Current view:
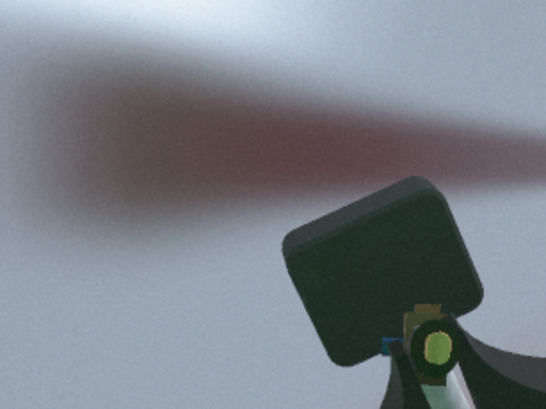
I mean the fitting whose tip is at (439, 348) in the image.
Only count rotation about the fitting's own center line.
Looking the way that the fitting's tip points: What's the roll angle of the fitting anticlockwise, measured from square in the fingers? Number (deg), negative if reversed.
+29
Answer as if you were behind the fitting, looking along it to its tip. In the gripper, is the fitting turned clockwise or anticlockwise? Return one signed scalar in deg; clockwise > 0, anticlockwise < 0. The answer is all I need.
-29
